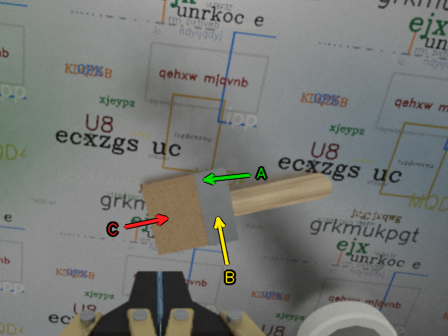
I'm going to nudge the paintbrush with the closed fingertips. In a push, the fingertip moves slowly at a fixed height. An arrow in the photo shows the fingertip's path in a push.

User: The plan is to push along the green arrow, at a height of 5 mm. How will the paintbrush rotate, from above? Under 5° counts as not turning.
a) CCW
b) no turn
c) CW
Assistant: a
